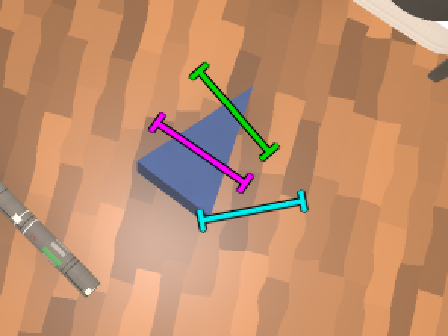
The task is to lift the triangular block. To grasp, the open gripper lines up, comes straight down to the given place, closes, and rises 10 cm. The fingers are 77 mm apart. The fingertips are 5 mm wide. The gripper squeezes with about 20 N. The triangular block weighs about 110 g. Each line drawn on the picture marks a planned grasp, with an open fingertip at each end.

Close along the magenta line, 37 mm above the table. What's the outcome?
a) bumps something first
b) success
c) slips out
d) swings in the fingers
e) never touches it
b
